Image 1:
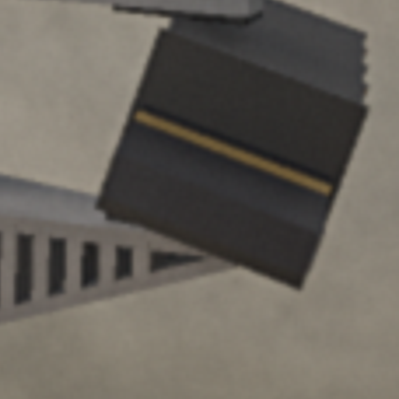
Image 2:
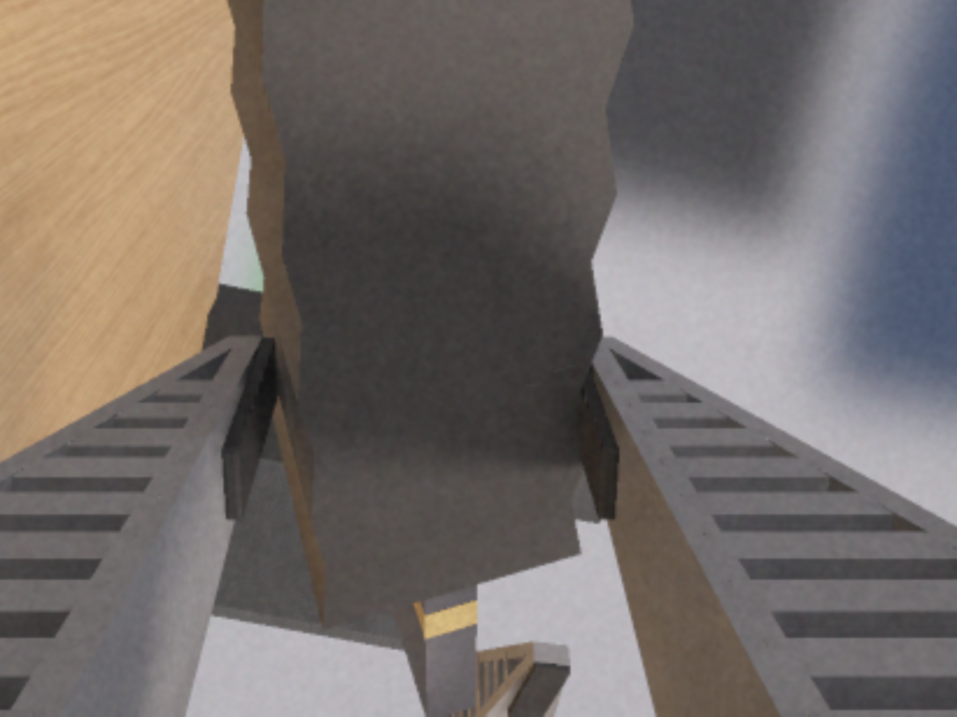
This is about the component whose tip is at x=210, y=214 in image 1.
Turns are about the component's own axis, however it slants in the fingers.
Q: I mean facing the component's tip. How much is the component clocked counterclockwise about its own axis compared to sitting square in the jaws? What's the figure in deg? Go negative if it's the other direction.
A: -17

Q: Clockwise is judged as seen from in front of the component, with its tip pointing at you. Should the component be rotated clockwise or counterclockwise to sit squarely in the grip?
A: Counterclockwise

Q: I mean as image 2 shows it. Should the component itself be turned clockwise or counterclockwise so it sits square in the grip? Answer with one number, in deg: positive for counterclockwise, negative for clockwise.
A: -17
